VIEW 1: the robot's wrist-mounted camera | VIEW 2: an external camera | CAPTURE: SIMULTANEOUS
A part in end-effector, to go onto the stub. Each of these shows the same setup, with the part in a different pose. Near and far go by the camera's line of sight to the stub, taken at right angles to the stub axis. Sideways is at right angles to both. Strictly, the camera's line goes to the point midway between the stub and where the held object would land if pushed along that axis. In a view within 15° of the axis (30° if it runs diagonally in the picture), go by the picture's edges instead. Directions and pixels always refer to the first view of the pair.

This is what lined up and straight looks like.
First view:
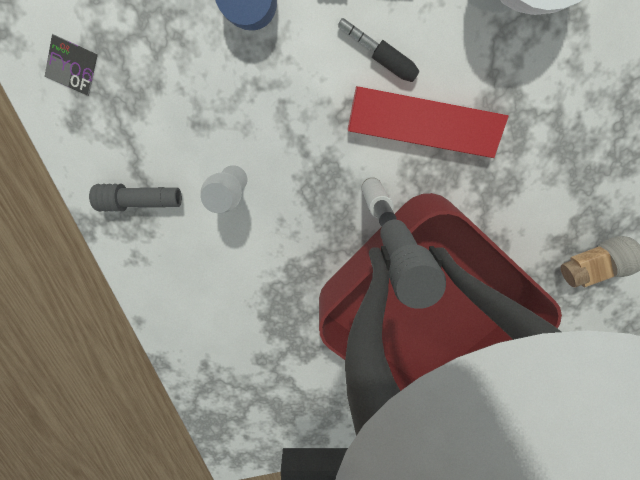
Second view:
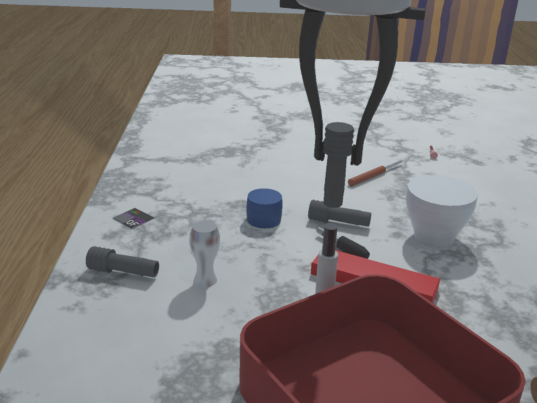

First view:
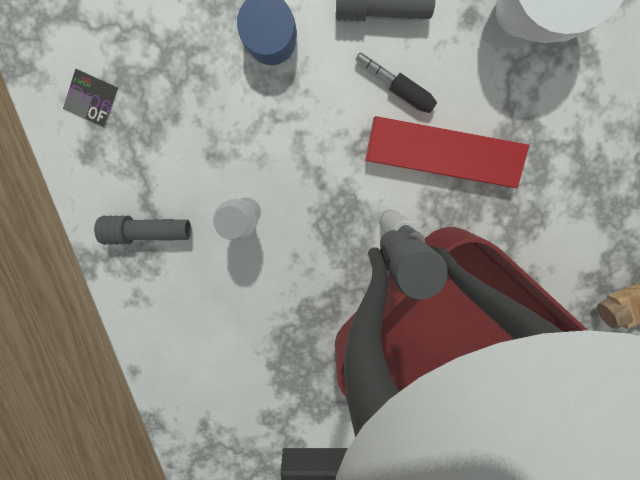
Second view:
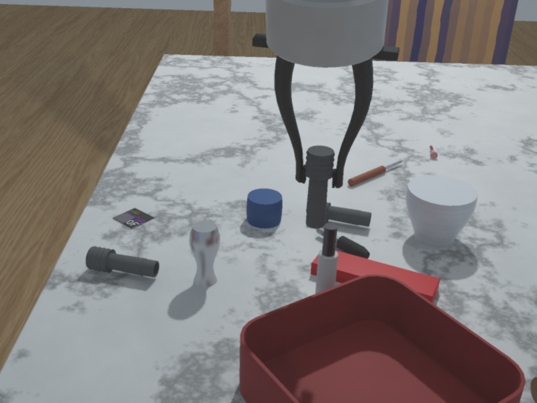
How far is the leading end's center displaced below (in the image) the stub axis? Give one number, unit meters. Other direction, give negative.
0.0009
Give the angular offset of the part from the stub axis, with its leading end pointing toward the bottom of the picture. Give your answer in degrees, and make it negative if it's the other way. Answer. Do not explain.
0
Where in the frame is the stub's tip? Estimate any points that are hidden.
[415, 241]
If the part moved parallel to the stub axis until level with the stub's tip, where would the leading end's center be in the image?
[393, 243]

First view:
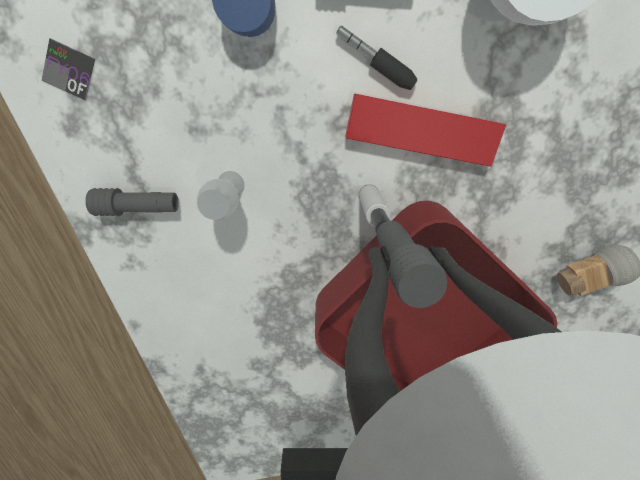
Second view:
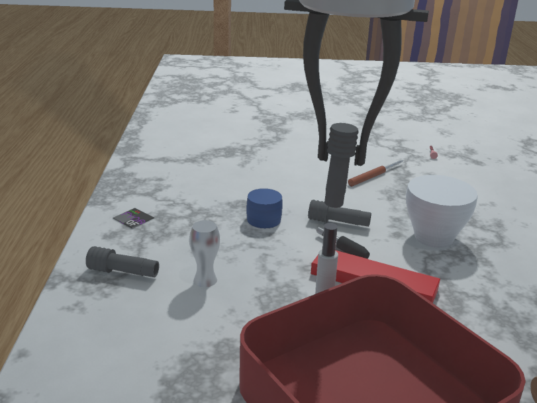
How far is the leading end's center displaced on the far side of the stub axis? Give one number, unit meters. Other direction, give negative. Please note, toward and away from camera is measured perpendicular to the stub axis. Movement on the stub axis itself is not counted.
-0.0038
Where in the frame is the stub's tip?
[384, 229]
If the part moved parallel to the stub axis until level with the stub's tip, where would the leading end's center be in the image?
[384, 222]
